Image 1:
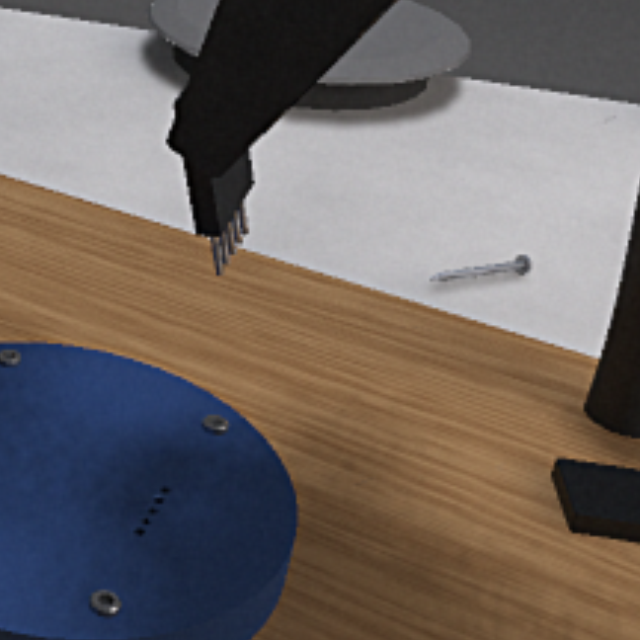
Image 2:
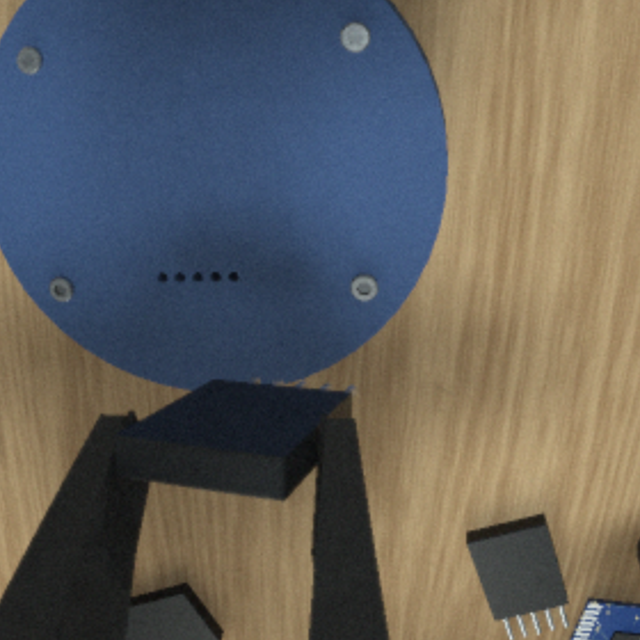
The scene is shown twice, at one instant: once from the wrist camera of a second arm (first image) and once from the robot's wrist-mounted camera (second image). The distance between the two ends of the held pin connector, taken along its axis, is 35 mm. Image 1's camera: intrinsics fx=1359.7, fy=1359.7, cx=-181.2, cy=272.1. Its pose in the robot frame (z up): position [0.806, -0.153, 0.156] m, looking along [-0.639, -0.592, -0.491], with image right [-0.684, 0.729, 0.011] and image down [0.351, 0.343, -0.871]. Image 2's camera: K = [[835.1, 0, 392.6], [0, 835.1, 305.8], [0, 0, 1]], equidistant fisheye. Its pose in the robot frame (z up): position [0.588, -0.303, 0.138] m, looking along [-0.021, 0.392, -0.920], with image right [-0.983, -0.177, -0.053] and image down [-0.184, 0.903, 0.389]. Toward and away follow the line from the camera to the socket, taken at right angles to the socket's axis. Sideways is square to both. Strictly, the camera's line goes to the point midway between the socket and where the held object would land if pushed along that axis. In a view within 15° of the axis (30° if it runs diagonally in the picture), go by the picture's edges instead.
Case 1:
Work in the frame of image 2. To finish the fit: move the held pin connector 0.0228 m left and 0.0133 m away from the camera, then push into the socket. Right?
Not yet. Tilt the held pin connector's back end 15° right and 8° away from the camera, pivoting on its tip. Then make that move, and push it straight in.
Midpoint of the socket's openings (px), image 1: (151, 509)
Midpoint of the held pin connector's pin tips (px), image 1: (232, 253)
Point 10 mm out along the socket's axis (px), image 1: (159, 466)
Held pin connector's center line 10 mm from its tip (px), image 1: (225, 205)
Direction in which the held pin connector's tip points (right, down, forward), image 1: [0.28, 0.84, 0.47]
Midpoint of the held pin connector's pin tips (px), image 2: (303, 385)
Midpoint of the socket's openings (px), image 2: (197, 277)
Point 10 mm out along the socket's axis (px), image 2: (182, 297)
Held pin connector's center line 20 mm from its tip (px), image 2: (250, 425)
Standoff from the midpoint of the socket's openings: 0.0413 m
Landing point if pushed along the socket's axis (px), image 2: (337, 277)
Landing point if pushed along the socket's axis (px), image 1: (199, 437)

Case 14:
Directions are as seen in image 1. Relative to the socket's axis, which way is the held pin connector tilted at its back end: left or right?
Left

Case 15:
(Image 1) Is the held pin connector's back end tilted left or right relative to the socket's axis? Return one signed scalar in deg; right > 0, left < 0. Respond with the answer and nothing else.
-16
